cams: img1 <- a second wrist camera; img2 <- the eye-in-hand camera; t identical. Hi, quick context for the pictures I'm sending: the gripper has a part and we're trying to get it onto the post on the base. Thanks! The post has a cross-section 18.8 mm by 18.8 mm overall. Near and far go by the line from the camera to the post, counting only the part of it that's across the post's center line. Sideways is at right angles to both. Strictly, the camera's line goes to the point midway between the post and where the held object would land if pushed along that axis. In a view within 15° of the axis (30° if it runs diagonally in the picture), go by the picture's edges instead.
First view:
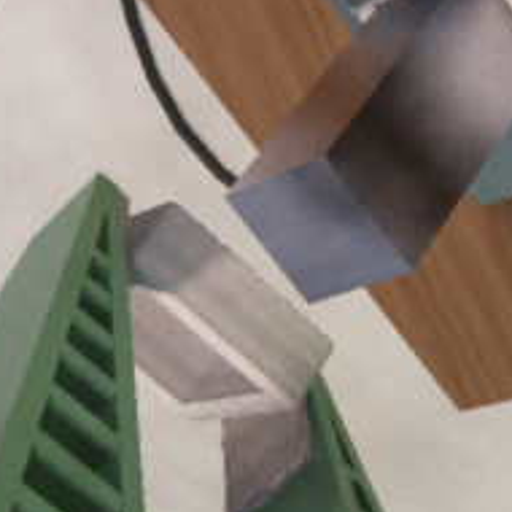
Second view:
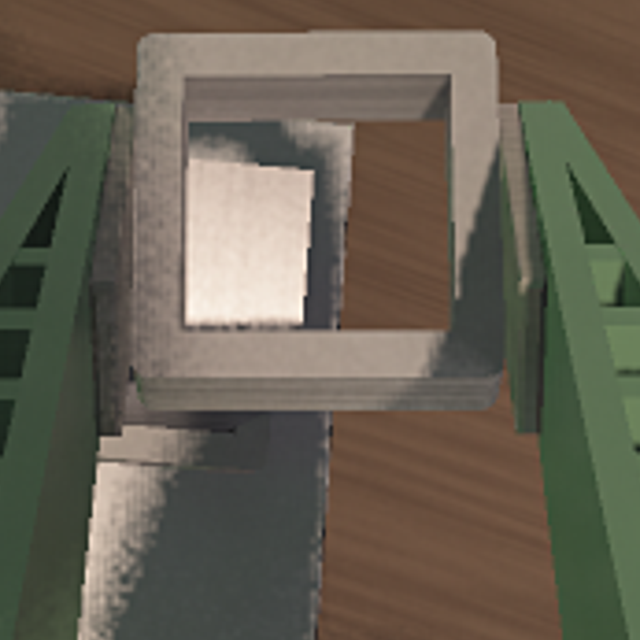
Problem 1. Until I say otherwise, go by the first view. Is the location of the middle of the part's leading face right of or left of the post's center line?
Left
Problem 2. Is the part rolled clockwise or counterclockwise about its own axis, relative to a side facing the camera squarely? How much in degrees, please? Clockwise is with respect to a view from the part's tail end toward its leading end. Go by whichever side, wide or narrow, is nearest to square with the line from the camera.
Clockwise, 20°
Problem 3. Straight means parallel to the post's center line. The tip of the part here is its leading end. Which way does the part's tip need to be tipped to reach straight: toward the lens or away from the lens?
Away from the lens, by 14°.
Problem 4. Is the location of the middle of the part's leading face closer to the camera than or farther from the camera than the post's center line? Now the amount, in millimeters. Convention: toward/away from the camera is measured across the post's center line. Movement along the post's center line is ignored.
Closer, 2 mm
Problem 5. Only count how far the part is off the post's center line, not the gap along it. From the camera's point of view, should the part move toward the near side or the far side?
Toward the far side.
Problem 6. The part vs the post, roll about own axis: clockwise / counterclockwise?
Counterclockwise
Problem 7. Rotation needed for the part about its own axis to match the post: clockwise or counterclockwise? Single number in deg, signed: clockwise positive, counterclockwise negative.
4
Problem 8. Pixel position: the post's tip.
(316,233)
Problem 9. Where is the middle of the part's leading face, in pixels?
(200,289)
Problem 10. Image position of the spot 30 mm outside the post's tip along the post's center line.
(200,390)
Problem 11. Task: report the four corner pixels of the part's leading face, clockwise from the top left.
(72,236), (174,198), (339,346), (223,366)
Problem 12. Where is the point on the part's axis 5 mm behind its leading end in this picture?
(179,321)
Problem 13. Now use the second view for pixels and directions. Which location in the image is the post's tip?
(191,273)
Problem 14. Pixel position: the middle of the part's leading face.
(317,242)
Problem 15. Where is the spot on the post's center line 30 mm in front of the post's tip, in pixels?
(233,224)
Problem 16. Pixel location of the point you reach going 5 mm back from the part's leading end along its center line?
(317,219)
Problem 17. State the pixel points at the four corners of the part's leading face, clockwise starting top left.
(144,80), (488,78), (498,411), (138,412)
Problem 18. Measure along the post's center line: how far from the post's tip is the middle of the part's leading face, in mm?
20 mm
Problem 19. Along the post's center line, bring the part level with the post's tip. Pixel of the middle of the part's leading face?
(282,272)
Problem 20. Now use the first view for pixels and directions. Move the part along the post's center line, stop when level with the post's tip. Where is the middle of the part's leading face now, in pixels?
(277,190)
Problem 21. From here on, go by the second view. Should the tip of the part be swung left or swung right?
It should be swung left.
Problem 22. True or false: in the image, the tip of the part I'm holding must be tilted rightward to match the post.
False
